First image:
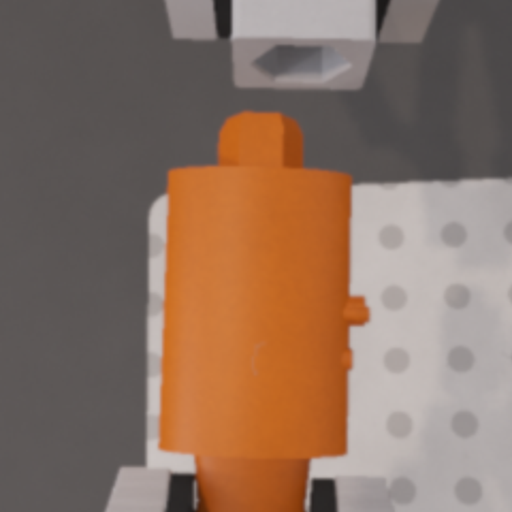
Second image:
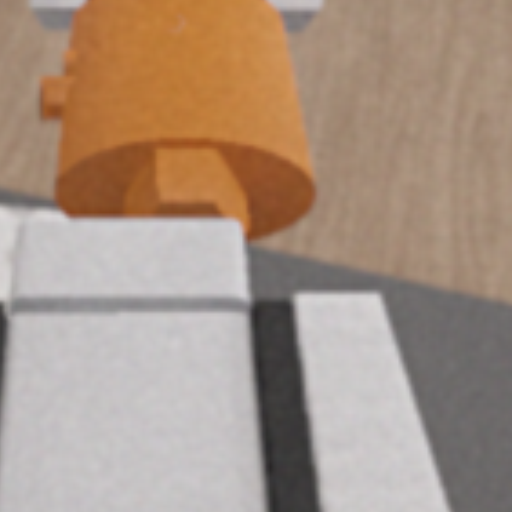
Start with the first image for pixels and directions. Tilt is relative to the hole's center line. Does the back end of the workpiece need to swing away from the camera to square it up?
No
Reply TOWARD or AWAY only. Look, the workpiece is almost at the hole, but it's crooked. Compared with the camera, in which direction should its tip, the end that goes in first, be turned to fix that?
AWAY
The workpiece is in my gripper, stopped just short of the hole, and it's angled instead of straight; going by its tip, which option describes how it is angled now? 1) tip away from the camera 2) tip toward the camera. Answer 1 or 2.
2
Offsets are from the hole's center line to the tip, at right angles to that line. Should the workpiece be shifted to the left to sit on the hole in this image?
No
